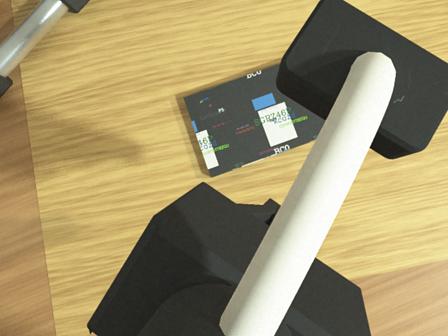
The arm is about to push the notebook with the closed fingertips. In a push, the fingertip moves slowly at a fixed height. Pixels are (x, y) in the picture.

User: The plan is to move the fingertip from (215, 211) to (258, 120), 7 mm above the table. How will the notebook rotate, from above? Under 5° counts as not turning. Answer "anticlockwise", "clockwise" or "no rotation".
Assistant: clockwise
